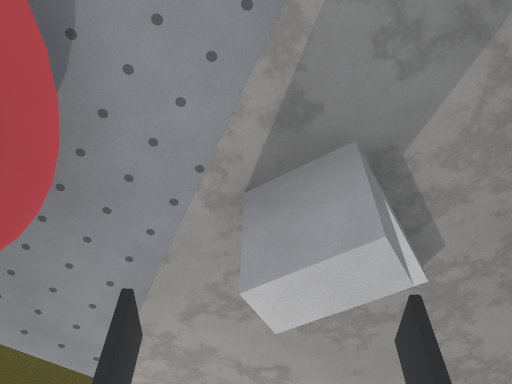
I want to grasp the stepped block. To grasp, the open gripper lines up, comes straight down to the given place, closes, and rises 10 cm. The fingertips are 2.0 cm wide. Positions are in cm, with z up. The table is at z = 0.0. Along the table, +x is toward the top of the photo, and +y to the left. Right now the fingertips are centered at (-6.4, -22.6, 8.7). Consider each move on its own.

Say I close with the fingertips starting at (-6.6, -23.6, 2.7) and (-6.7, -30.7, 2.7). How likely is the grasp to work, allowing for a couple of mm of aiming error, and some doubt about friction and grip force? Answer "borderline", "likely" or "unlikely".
unlikely

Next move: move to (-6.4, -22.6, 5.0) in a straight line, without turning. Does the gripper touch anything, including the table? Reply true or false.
true

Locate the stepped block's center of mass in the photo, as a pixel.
(328, 240)

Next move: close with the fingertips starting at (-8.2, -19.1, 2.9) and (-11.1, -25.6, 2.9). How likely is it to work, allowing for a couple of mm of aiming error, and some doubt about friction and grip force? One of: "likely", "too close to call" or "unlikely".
too close to call

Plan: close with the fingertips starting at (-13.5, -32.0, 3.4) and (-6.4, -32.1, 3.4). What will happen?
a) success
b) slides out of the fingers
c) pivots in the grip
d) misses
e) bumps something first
d

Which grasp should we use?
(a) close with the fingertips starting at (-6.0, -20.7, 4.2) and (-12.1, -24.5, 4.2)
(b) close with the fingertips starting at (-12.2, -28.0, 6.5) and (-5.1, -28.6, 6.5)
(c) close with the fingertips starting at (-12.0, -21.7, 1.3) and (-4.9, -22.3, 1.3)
(a)

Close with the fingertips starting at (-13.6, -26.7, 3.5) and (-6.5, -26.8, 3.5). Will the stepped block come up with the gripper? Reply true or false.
false

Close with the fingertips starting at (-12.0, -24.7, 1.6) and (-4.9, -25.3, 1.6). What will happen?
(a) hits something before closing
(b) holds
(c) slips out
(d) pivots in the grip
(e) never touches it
b

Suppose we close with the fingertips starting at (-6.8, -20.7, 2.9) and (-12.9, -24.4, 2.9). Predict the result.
It's held firmly, and lifts cleanly.

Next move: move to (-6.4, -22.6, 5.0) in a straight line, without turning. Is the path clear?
No.

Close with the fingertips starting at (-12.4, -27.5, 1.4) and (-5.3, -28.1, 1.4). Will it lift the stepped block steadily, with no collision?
No

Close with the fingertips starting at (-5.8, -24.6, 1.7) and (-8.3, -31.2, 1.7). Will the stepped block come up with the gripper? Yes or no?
No

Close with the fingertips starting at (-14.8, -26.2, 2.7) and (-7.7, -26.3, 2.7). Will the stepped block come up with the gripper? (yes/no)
no
